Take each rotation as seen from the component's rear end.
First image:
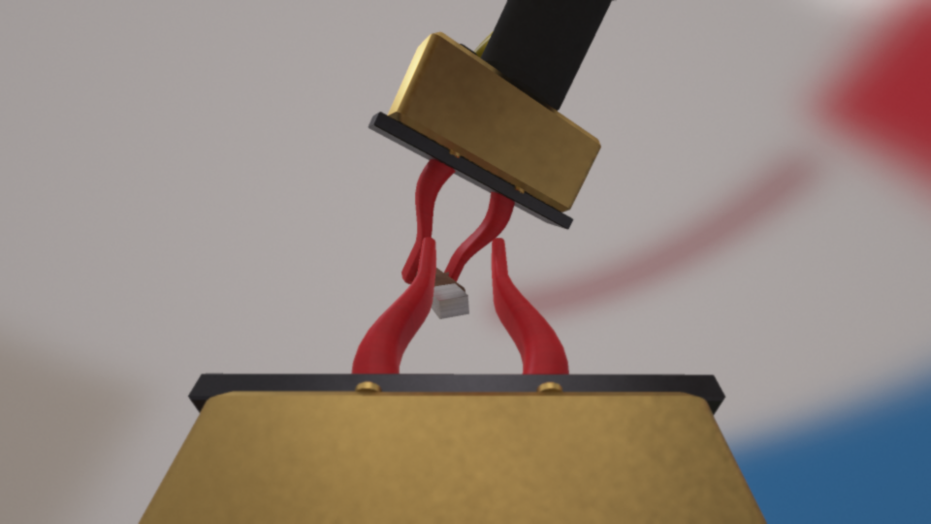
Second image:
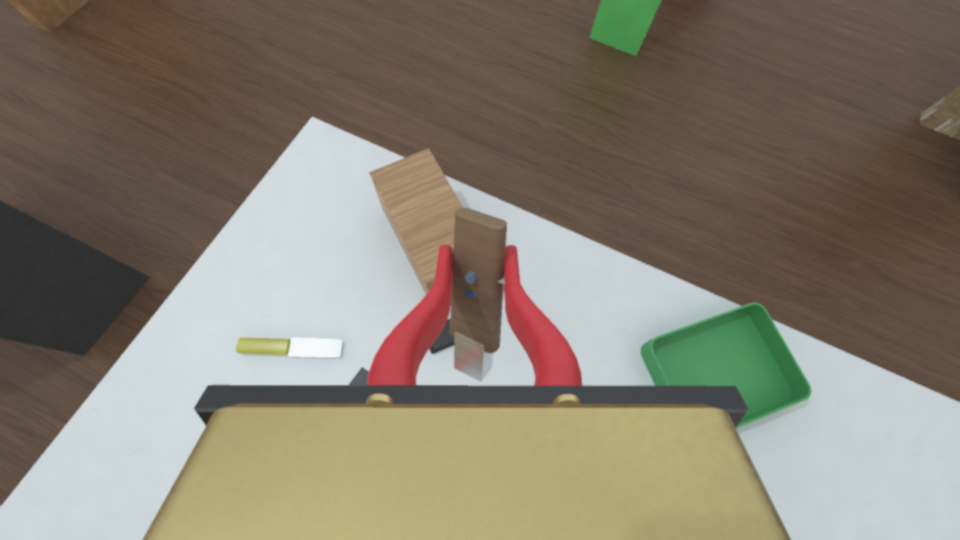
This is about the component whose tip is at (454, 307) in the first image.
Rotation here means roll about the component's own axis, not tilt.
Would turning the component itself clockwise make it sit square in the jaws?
no

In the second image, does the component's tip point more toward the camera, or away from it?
away
